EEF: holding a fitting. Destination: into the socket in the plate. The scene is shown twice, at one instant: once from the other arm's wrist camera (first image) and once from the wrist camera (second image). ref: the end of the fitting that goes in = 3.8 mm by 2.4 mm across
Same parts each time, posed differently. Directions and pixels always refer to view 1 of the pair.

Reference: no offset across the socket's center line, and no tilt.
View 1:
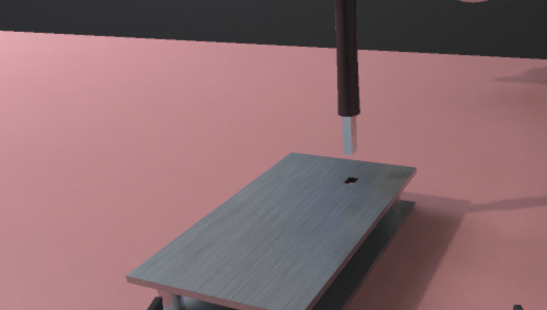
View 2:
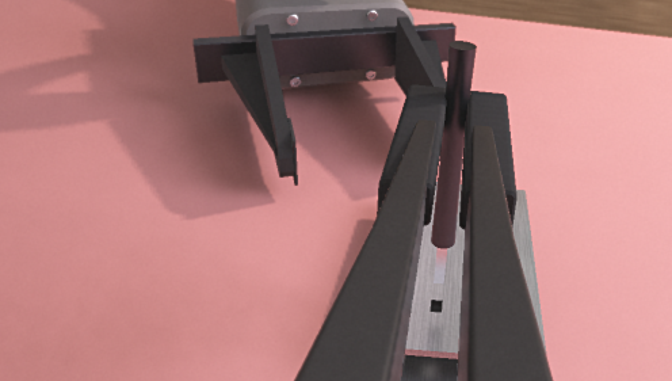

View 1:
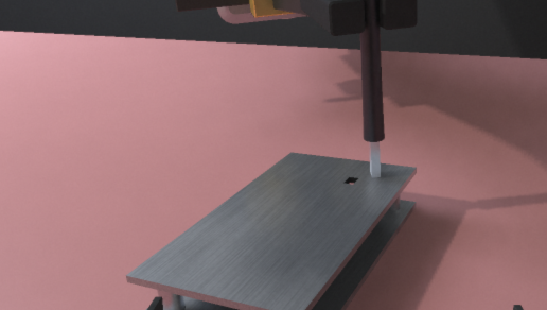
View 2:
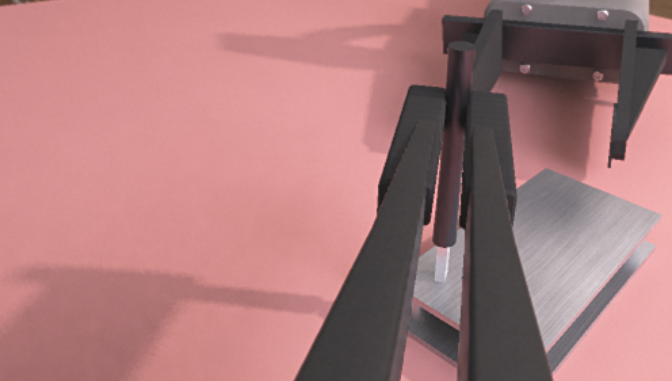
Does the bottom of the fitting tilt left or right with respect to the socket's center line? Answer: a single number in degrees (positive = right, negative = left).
1.3
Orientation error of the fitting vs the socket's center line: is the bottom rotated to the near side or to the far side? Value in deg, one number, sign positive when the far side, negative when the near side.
0.3
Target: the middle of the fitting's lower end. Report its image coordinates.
(375, 175)

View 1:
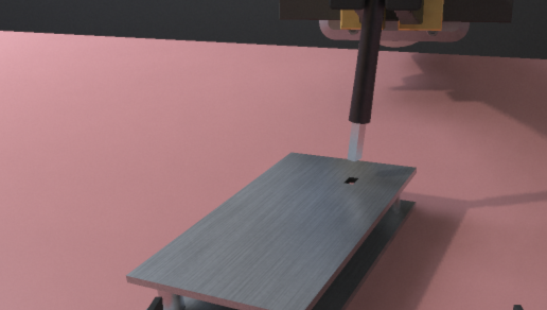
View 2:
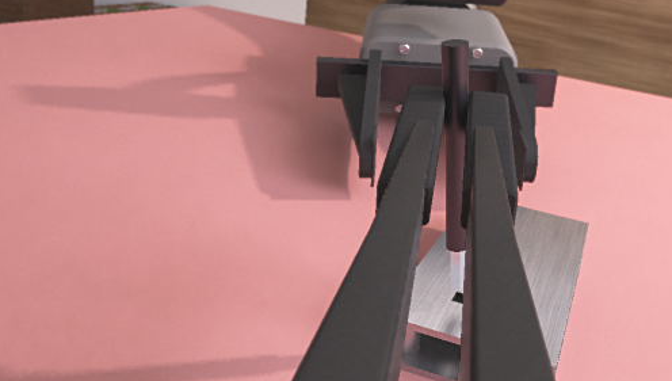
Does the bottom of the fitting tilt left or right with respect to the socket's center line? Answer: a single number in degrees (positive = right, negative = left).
-8.7
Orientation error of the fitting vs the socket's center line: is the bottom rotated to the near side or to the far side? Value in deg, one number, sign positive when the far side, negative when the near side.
-2.8
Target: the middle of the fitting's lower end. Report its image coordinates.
(354, 159)

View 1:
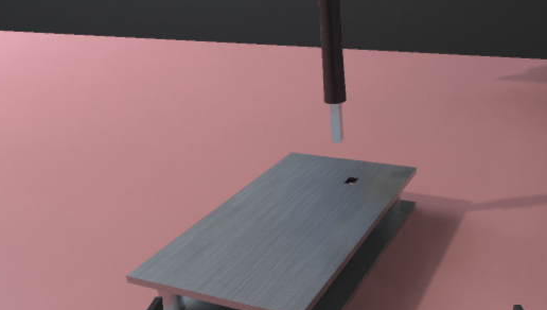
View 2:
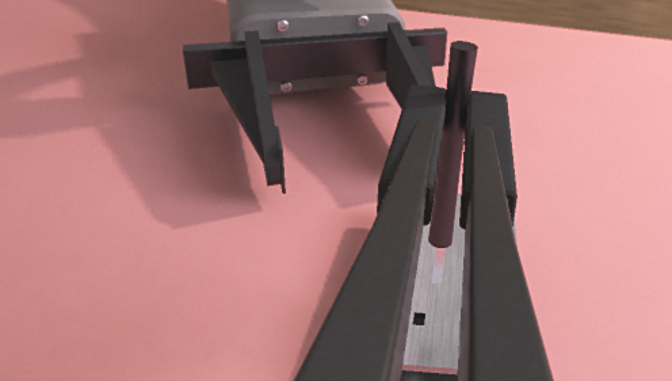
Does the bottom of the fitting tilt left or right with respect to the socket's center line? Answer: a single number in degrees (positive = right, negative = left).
1.1
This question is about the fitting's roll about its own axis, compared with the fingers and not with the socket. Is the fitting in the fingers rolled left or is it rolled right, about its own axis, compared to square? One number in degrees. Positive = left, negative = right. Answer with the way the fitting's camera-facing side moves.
-11.9
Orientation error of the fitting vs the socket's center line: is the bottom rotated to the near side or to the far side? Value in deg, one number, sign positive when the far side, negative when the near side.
-0.3
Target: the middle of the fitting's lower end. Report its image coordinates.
(337, 140)

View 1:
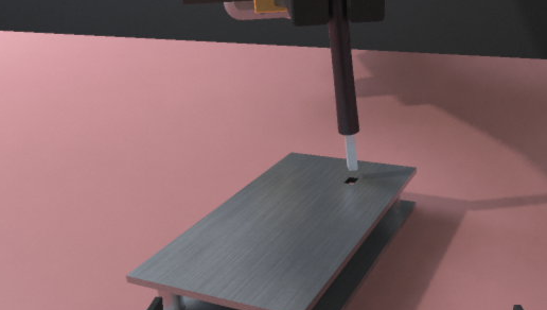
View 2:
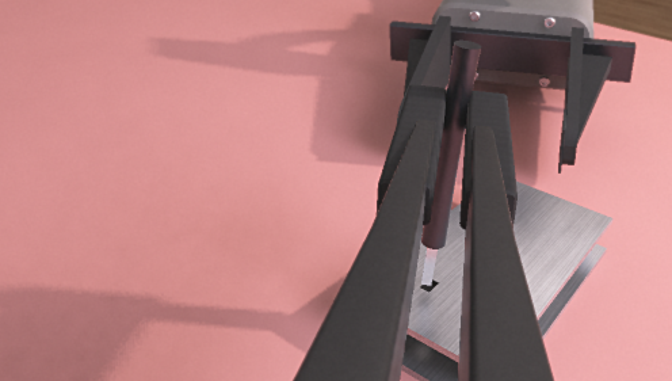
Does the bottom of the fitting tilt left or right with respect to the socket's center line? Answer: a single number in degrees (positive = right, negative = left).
3.5
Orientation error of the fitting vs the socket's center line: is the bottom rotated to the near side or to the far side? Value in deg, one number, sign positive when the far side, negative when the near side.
2.1
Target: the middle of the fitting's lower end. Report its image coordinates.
(352, 167)

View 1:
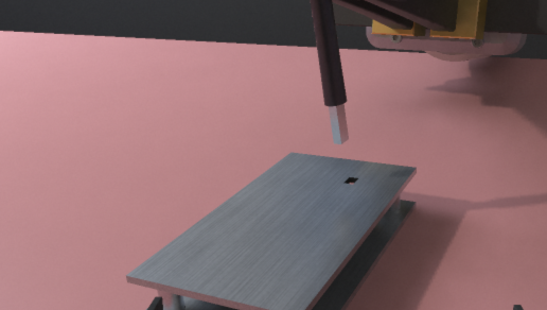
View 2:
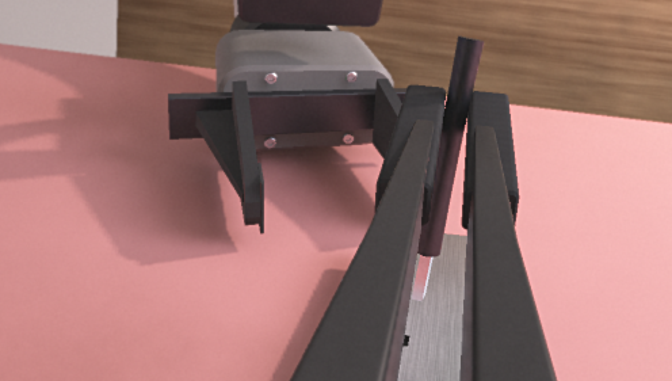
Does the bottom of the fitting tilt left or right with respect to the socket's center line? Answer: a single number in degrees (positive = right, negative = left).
5.6
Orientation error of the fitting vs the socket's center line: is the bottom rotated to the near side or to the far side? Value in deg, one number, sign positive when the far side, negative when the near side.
0.7
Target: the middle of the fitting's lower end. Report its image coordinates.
(341, 141)
